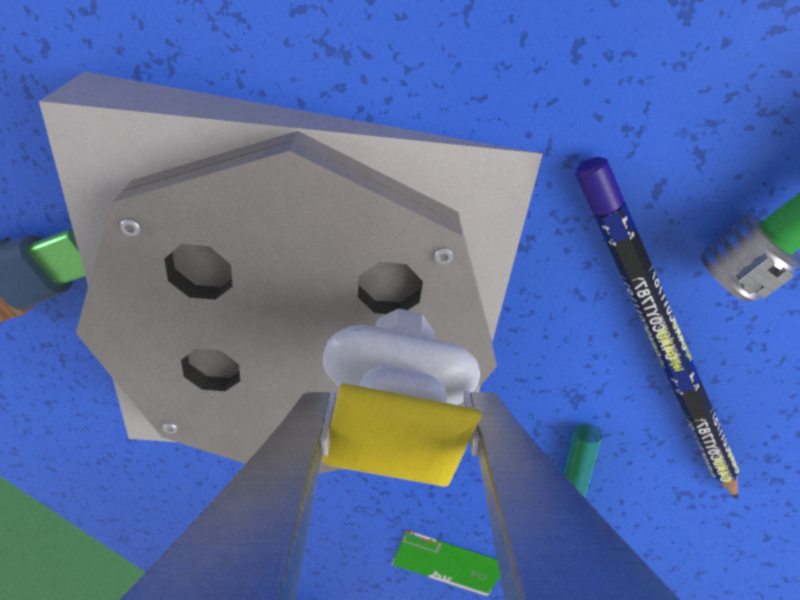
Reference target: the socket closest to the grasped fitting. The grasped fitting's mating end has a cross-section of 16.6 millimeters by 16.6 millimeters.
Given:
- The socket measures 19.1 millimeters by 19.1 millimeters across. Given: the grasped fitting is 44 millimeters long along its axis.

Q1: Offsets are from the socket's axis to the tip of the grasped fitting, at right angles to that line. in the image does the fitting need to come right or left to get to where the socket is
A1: left
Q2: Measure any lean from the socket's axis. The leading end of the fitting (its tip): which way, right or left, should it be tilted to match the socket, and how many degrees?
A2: Left, 2°
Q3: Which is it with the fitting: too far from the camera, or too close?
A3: Too far from the camera, 6 mm.
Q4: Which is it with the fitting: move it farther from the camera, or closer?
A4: Move it closer to the camera, 6 mm.
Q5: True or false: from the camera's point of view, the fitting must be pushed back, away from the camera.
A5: False
